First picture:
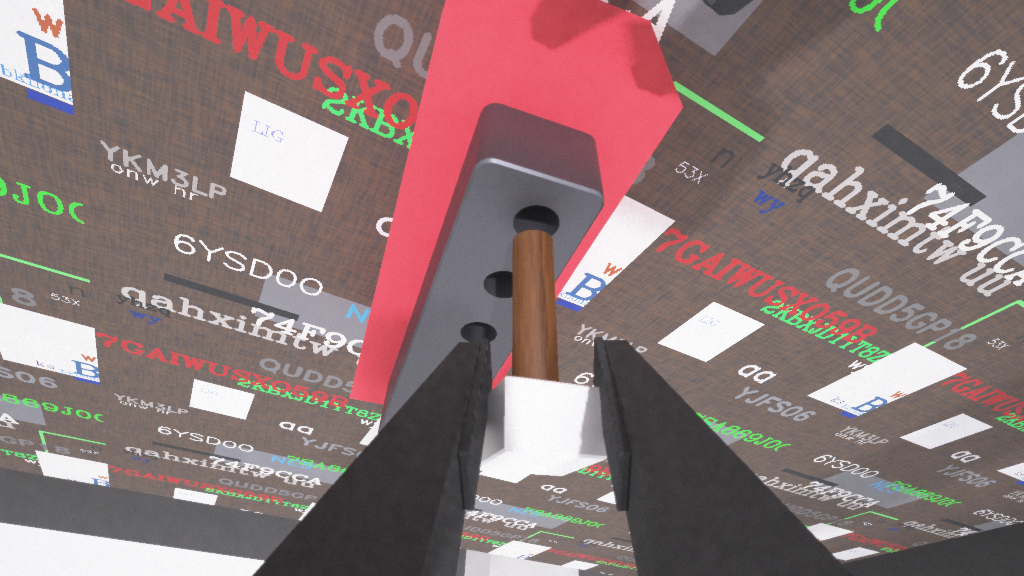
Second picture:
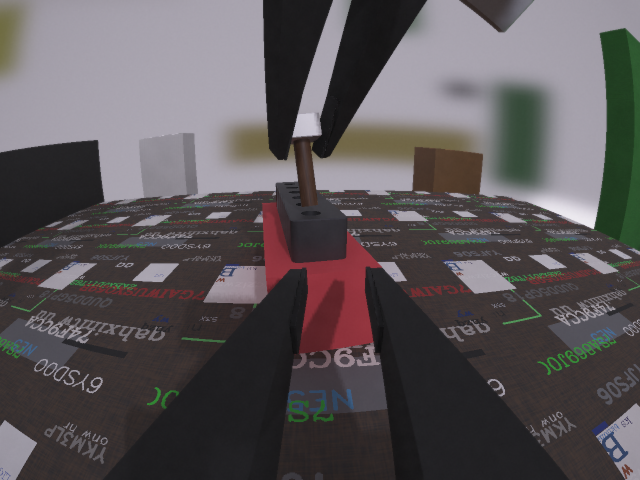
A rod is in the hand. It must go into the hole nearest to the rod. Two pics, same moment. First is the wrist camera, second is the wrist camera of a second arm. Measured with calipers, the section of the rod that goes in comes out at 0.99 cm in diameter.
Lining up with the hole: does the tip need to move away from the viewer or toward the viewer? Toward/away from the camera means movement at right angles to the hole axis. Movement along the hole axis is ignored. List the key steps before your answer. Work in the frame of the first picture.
The first picture: tip at [532, 241], hole at [536, 223]
The second picture: tip at [309, 205], hole at [310, 213]
Let g be the gap along the axis, d the offset away from the first picture's camera, and s the offset to the right in the first picture
s ≈ -0.9 mm
In the first picture it looks 4.4 mm out along the axis: 0.66 g + 0.75 d = 4.4
In the second picture it looks 4.3 mm out along the axis: 0.97 g + 0.21 d - 0.13 s = 4.3
Solving: g = 3.8 mm, d = 2.6 mm
So: Toward

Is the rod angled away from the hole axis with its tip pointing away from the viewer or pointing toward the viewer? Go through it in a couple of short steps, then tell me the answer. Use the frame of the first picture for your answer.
Tip at [532, 241]
50 mm back along its center line: [536, 450]
If it were straight, that would be at [533, 431]
The difference has a component of 24.1 px away from the viewer
At about 2.3 px/mm, that's 24.1 / 2.3 = 10.5 mm
Its rear end leans asin(10.5 / 50) = 12° that way, so its tip points toward the viewer
So: Toward

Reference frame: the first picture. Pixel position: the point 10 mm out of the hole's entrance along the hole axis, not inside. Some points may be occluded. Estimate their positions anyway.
[536, 251]

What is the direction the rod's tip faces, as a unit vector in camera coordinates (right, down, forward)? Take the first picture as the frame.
[0.00, -0.87, 0.49]

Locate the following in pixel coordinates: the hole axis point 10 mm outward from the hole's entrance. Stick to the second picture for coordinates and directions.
[310, 196]

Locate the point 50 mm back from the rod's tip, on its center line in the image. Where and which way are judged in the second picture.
[299, 122]

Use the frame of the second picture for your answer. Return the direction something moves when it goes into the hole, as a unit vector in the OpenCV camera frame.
[0.00, 0.94, 0.34]

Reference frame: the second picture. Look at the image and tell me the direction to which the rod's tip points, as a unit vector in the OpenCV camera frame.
[0.12, 0.98, 0.17]

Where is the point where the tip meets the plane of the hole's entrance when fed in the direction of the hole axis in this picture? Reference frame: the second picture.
[309, 212]

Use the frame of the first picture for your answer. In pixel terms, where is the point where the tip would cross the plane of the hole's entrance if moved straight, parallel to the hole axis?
[532, 231]
